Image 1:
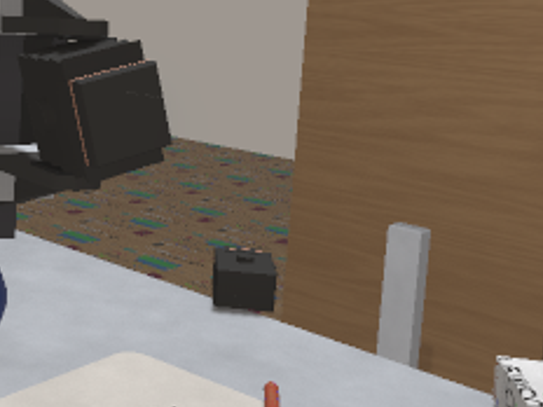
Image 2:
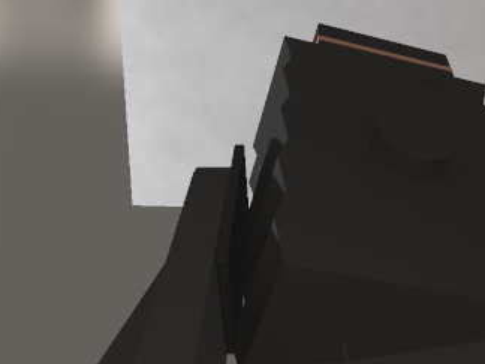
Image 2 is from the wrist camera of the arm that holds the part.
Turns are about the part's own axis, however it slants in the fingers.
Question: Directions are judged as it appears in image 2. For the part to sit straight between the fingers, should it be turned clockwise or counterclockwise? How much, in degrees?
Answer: counterclockwise, 15°
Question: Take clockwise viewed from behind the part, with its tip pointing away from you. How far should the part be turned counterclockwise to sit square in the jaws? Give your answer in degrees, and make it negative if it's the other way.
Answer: +15
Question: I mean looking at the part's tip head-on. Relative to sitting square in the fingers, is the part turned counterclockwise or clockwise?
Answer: counterclockwise
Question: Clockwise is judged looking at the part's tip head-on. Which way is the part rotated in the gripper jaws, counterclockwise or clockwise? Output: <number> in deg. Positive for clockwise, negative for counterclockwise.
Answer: -15
